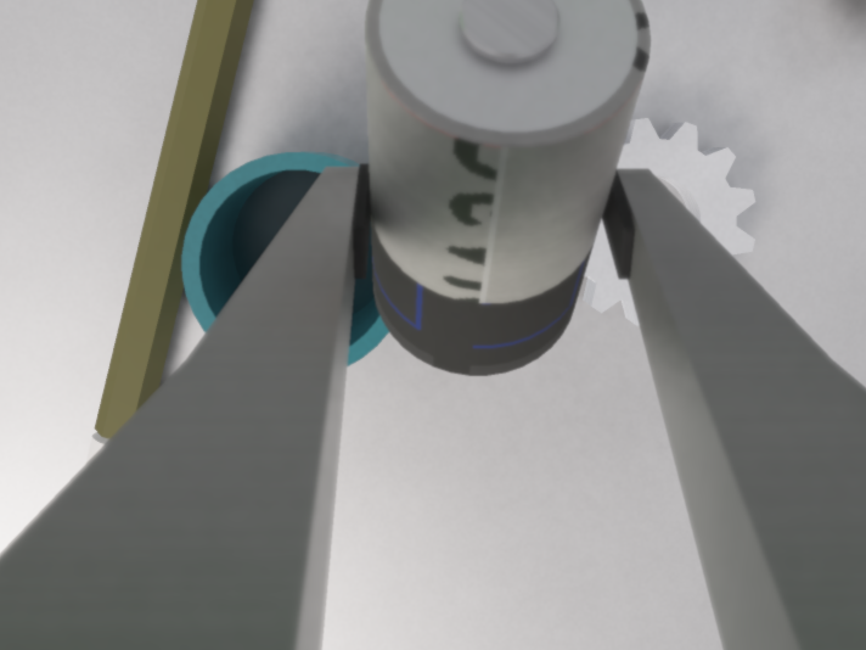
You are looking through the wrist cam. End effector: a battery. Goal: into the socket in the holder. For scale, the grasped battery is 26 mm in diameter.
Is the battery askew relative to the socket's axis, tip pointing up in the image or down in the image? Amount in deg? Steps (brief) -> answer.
Tip at (475, 283)
50 mm back along its center line: (508, 25)
If it were straight, that would be at (516, 348)
The difference has a component of 320.2 px up in the image
At about 11.4 px/mm, that's 320.2 / 11.4 = 28.1 mm
Its tail end leans asin(28.1 / 50) = 34° that way, so its tip points down in the image
So: Down, 34°
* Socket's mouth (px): (296, 266)
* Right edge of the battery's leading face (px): (576, 282)
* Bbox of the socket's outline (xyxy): [200, 170, 392, 360]
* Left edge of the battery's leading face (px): (373, 284)
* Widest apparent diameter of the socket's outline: 194 px
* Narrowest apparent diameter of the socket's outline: 190 px
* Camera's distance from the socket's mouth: 16.5 cm
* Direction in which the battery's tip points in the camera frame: [-0.06, 0.46, 0.89]
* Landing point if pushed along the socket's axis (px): (468, 272)
